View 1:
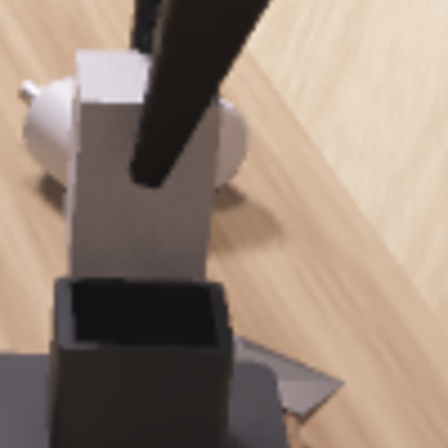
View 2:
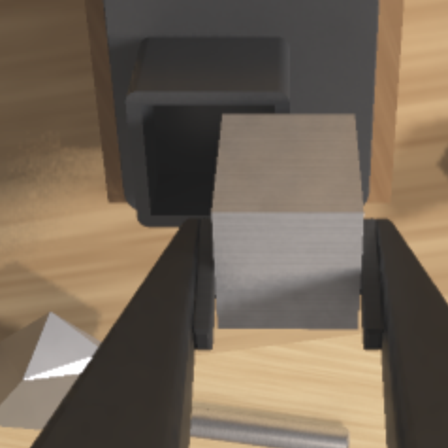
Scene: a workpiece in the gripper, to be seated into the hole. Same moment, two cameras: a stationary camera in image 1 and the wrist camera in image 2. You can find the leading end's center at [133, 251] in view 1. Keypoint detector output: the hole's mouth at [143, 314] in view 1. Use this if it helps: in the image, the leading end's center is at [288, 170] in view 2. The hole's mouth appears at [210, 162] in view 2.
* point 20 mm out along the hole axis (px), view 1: [155, 172]
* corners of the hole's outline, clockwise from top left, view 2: [140, 105], [274, 105], [275, 215], [150, 215]
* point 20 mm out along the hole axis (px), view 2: [201, 241]
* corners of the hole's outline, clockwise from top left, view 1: [70, 282], [209, 287], [219, 347], [74, 342]
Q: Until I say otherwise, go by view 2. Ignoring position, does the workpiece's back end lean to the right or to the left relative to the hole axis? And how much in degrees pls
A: 0°
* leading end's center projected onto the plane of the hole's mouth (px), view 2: [288, 156]
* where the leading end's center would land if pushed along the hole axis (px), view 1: [131, 278]
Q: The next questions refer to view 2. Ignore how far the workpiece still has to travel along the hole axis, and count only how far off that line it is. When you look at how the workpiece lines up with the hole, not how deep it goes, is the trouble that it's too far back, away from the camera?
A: No
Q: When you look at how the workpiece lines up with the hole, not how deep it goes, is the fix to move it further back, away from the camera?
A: Yes
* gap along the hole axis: 4.0 mm
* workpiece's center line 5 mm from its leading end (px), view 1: [136, 216]
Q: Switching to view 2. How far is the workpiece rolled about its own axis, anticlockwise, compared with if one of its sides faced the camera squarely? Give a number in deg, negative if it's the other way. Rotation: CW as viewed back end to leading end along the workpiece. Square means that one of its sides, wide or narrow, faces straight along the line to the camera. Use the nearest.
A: 0
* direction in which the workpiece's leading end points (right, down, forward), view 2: [0.00, -0.58, 0.81]
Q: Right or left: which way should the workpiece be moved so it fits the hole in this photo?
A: left
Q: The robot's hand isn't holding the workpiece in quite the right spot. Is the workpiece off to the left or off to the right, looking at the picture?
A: It's off to the right.
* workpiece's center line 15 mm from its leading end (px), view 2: [288, 230]
